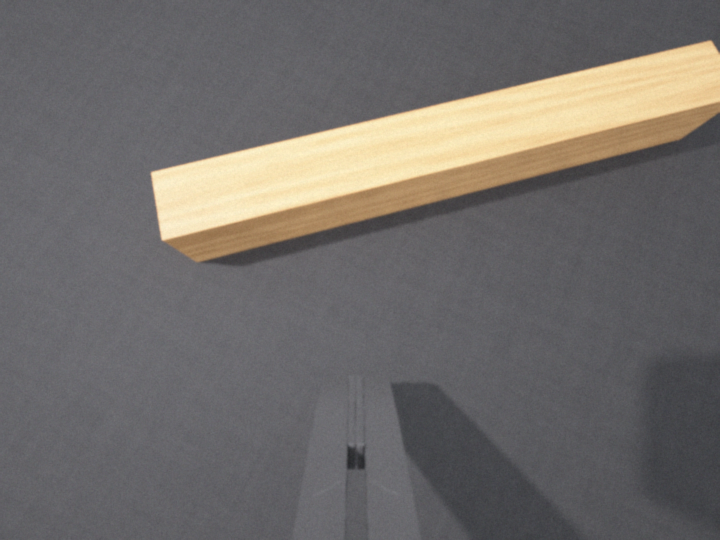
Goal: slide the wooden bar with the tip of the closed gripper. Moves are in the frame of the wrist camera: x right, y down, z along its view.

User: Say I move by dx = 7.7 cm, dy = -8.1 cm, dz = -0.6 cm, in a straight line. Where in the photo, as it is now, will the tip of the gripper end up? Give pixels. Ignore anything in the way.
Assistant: [644, 89]

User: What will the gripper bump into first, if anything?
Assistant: Nothing

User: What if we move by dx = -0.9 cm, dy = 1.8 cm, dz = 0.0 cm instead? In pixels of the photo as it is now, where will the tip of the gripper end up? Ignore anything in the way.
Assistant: [325, 451]

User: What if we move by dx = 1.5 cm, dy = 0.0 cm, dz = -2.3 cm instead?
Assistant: [421, 417]

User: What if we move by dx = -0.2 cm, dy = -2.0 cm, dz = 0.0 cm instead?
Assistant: [349, 317]

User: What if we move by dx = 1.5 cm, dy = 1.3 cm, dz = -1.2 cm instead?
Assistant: [413, 453]
